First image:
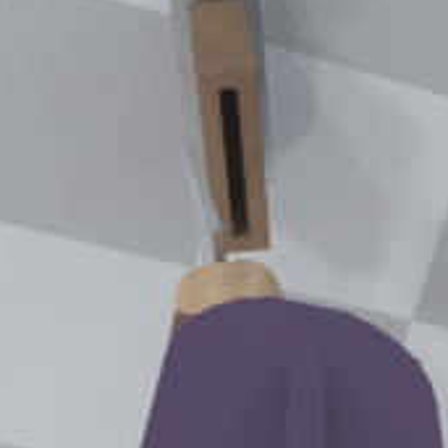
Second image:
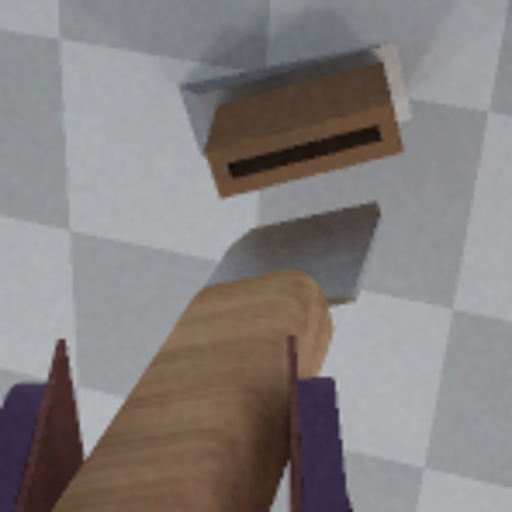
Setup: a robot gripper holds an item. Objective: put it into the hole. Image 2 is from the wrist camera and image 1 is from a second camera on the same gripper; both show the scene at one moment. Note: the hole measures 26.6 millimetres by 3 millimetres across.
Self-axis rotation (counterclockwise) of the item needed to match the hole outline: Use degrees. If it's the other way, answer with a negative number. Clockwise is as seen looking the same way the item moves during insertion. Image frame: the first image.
-1
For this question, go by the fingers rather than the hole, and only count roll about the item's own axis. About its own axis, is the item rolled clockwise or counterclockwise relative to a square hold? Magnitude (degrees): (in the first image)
counterclockwise, 16 degrees
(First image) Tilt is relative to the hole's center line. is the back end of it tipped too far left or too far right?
right
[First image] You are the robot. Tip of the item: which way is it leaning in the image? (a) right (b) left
b
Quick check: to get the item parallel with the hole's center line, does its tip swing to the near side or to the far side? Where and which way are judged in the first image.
near side
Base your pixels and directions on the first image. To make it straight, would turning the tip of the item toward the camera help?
Yes
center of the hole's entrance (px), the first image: (235, 165)
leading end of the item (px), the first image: (197, 212)
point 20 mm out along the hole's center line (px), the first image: (244, 231)
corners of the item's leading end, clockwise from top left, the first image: (184, 146), (189, 145), (208, 275), (204, 276)
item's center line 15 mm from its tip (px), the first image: (208, 251)
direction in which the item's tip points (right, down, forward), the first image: [-0.25, -0.46, 0.86]
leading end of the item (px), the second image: (313, 216)
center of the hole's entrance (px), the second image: (303, 152)
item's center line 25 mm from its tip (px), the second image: (283, 276)
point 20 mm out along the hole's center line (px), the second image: (302, 194)
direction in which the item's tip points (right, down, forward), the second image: [0.19, -0.45, 0.87]
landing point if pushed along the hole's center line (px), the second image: (313, 187)
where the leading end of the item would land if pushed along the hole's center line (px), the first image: (193, 169)
